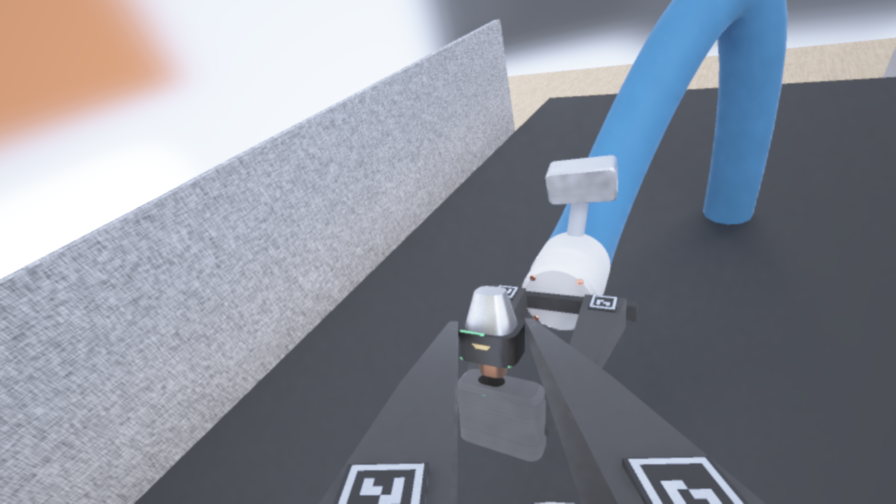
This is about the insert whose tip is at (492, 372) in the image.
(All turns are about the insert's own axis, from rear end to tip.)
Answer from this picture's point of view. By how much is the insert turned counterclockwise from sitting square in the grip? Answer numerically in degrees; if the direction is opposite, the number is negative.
-25

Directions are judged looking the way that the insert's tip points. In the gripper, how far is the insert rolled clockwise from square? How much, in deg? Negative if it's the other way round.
25

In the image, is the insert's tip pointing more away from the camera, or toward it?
away
